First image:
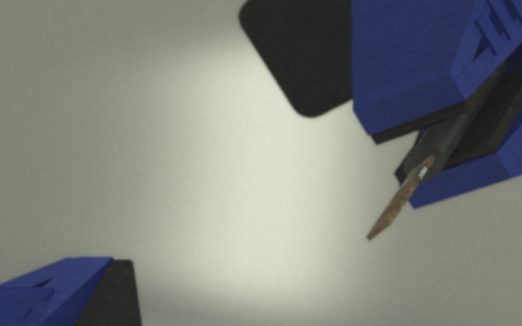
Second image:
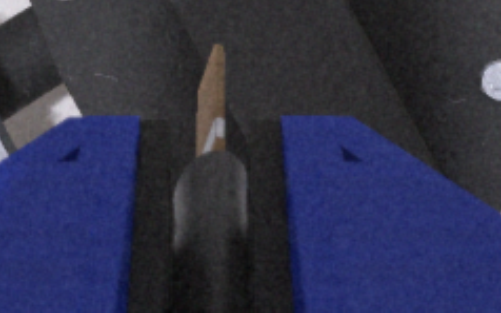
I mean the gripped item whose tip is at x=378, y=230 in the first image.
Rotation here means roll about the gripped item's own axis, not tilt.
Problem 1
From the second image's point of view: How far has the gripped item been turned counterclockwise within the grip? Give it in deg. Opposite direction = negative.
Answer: -16.7

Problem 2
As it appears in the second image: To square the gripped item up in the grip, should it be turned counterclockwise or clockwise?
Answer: counterclockwise
